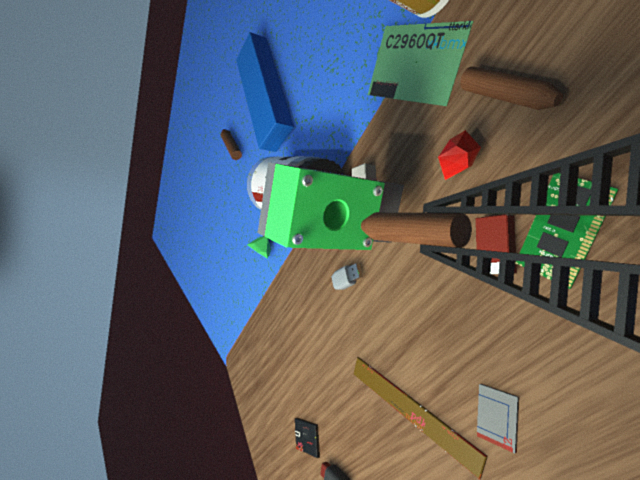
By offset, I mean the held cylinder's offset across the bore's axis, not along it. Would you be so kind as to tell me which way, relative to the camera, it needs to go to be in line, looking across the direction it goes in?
Away from the camera
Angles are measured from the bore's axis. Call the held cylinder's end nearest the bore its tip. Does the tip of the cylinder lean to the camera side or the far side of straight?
It leans to the far side, by 3°.
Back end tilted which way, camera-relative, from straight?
Toward the camera.
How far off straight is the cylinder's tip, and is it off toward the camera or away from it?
3°, away from the camera
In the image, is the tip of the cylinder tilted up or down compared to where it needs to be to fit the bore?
down
